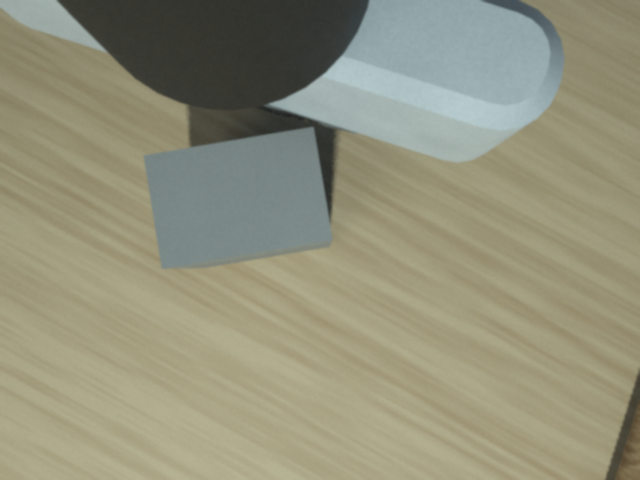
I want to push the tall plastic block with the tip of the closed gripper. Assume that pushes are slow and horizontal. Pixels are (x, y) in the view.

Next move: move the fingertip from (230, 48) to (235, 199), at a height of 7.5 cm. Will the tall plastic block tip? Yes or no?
Yes
